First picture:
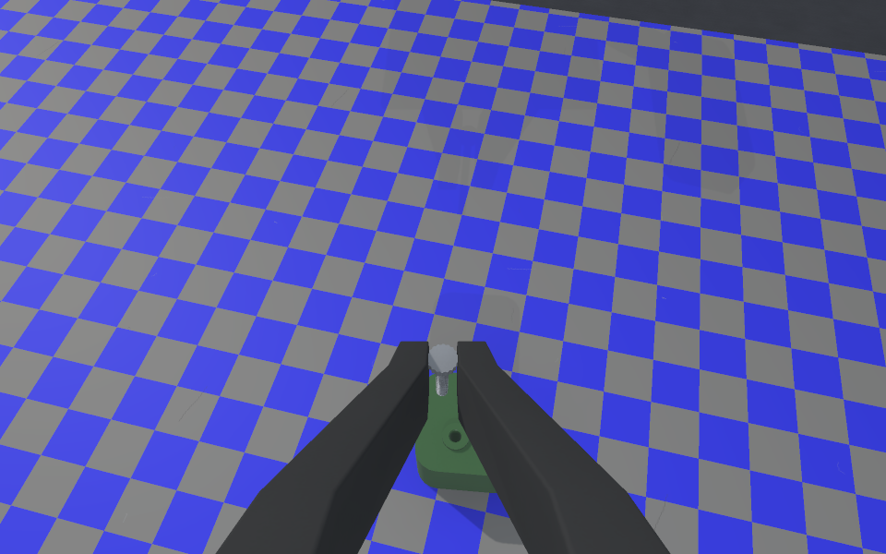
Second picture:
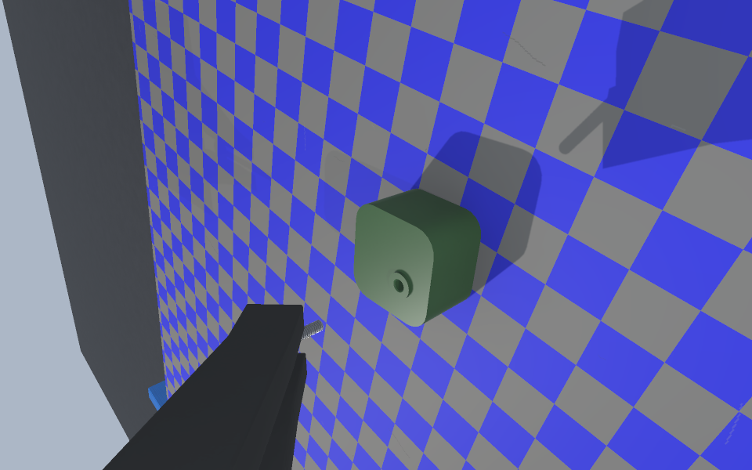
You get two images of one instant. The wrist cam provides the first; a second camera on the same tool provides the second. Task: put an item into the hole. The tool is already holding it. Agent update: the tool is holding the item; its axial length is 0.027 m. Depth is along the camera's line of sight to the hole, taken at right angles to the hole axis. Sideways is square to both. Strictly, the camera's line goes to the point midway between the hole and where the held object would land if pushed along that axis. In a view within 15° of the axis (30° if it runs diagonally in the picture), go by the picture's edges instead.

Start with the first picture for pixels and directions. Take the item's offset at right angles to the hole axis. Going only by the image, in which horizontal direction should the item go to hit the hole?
Rightward
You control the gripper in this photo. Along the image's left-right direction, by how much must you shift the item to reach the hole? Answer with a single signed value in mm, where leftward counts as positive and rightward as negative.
-5.3 mm
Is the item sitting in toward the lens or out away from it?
out
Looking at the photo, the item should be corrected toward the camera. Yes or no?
Yes
